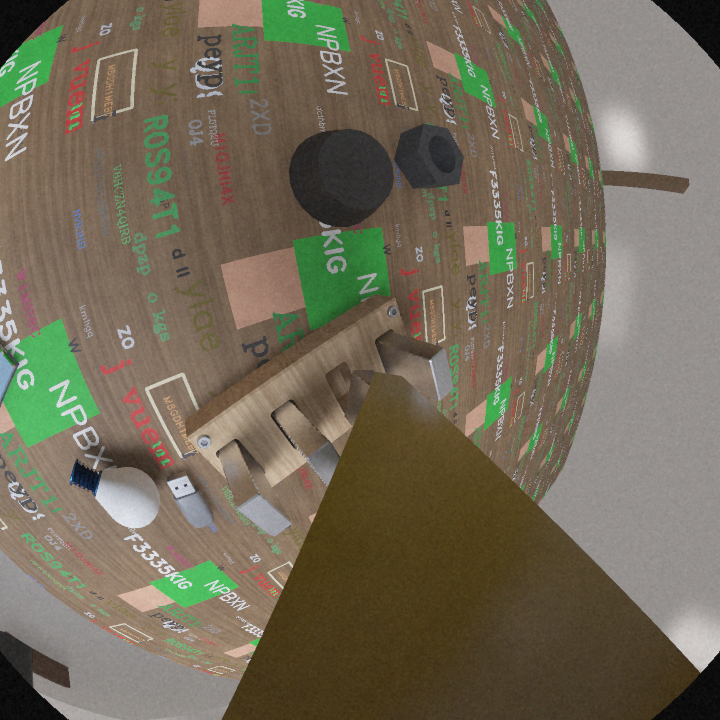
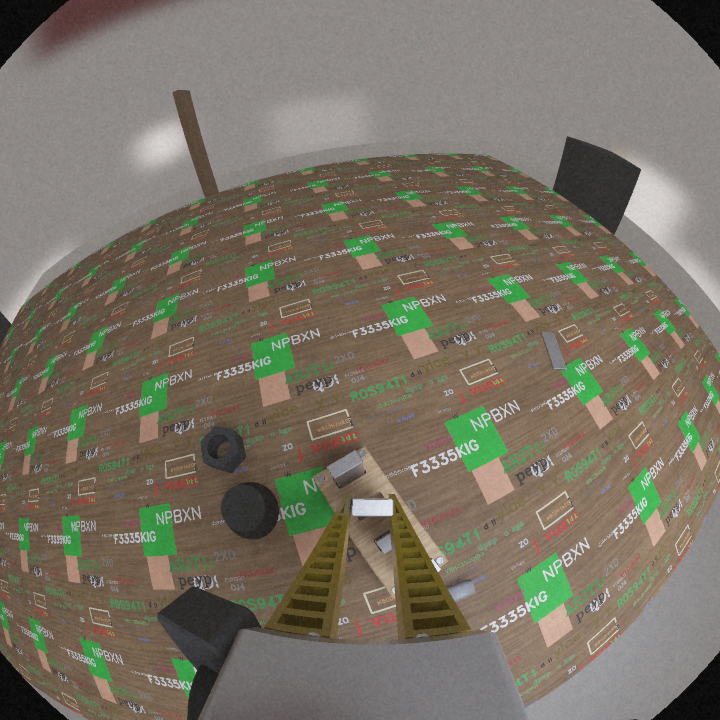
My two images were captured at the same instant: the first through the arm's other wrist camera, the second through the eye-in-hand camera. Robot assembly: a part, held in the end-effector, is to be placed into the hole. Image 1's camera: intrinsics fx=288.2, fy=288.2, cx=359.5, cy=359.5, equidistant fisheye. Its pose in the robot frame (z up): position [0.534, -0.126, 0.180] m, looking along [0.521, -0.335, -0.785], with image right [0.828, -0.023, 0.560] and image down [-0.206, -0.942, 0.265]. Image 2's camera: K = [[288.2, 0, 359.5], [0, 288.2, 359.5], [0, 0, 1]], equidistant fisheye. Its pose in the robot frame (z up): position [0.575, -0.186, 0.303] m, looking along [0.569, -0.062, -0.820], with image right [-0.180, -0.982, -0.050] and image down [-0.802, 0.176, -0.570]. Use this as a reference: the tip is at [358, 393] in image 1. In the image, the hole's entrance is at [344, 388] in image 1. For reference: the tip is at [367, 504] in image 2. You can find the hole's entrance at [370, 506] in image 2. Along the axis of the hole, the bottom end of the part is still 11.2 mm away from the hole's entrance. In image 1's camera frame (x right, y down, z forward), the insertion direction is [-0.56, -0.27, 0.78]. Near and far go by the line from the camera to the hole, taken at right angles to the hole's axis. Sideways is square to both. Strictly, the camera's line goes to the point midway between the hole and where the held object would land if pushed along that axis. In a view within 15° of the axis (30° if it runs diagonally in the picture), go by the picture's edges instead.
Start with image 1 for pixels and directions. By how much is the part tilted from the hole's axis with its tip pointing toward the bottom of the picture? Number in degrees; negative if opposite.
-8

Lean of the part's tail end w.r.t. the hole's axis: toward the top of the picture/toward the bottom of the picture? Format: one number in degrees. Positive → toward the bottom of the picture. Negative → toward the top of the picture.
8

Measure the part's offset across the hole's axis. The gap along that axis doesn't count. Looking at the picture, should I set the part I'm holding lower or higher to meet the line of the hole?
lower

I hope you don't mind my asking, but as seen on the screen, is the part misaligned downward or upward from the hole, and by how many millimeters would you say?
Upward, 1.3 mm

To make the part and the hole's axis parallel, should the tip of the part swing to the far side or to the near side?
Near side

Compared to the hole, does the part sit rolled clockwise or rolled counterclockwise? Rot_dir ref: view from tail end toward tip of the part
Clockwise

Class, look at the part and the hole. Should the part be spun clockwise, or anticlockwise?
anticlockwise

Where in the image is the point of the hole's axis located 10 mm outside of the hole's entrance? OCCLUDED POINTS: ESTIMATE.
[355, 395]

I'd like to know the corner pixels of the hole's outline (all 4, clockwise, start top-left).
[323, 375], [345, 360], [363, 400], [344, 414]

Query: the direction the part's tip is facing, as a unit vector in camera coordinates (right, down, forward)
[-0.43, -0.34, 0.84]

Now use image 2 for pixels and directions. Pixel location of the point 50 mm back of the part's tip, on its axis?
[372, 507]

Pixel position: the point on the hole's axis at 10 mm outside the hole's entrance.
[369, 504]

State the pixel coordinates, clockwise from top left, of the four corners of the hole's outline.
[351, 508], [379, 490], [388, 503], [360, 521]

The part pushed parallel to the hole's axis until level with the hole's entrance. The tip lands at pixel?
[368, 506]

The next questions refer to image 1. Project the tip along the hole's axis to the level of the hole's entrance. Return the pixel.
[345, 385]
